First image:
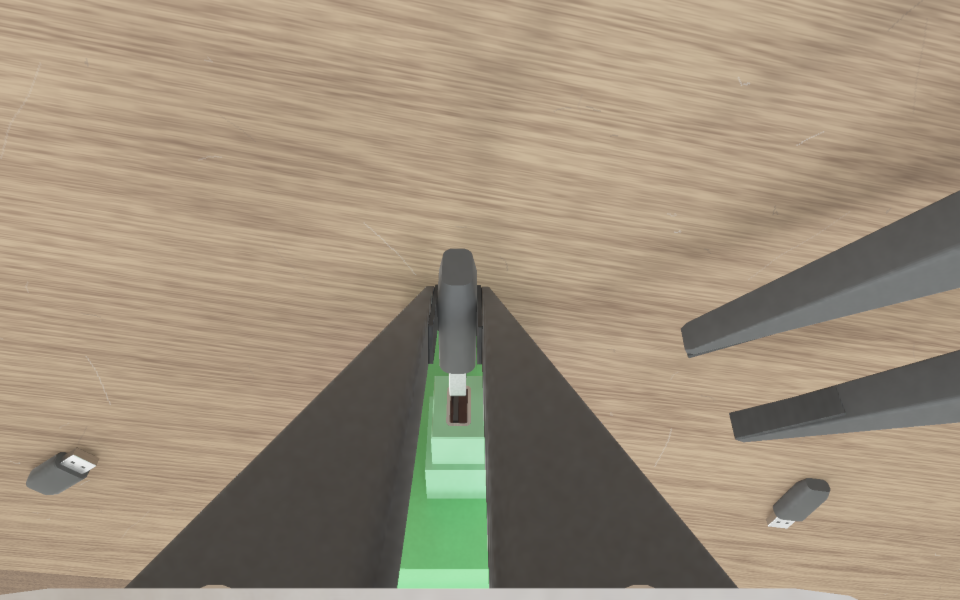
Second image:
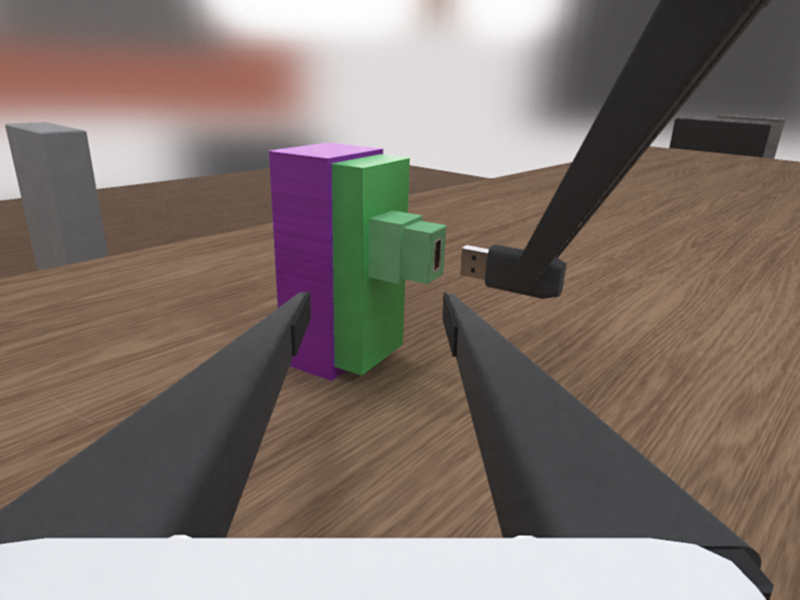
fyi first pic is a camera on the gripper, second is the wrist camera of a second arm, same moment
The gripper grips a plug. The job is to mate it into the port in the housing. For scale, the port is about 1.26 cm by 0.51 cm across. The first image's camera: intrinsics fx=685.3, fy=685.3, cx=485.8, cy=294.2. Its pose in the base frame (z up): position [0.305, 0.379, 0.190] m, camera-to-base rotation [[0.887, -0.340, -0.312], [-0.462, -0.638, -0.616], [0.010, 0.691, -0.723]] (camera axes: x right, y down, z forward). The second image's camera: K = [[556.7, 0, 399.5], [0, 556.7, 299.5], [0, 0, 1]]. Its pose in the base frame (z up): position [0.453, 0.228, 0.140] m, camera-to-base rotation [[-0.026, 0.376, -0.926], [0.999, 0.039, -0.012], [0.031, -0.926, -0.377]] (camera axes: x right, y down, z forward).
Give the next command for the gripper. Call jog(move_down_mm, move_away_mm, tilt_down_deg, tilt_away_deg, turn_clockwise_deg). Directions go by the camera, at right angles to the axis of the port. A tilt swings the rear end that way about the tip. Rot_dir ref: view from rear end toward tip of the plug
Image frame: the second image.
jog(-0.1, -0.2, 0, 0, 0)
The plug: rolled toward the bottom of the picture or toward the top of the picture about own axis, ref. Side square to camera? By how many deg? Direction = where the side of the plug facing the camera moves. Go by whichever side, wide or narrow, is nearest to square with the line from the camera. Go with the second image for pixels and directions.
19 deg down
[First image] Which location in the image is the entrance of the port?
[458, 405]
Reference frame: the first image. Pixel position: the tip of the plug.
[458, 378]
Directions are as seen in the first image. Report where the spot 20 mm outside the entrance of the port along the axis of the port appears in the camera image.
[458, 359]
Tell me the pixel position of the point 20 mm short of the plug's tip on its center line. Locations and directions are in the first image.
[457, 329]
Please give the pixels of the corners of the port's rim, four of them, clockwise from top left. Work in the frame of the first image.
[450, 388], [467, 388], [467, 423], [449, 423]
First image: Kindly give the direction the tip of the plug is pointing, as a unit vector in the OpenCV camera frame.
[-0.02, 0.72, 0.69]
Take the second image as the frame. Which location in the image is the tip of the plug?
[462, 260]
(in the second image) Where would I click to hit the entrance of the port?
[437, 254]
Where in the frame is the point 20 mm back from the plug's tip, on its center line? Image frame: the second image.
[508, 269]
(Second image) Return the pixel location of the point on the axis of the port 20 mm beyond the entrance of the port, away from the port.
[481, 263]
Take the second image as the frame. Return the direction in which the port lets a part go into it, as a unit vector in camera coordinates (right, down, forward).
[-0.86, -0.22, 0.46]
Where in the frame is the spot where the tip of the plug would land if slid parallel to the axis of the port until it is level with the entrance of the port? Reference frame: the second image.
[437, 255]
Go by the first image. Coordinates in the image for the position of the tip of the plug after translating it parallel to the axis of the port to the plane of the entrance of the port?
[458, 404]
